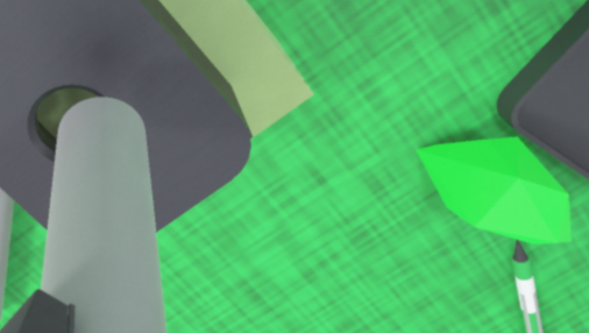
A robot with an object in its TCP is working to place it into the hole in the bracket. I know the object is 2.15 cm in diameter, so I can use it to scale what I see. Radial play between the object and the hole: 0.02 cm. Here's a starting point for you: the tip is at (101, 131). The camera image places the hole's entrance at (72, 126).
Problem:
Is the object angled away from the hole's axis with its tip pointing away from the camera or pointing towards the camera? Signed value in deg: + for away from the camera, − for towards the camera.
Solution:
-3
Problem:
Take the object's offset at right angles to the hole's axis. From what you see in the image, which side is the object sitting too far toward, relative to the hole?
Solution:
The right
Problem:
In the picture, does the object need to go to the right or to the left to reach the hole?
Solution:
It needs to go to the left.
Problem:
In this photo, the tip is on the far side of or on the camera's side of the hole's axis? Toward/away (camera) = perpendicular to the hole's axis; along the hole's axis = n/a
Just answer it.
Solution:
camera's side
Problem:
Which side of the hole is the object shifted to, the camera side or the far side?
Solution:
The camera side, 10.3 mm.
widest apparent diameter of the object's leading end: 70 px
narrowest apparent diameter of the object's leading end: 60 px
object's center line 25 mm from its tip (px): (101, 191)
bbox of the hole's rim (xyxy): [34, 91, 111, 159]
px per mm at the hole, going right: 3.5
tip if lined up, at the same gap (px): (69, 165)
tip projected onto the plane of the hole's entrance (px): (101, 94)
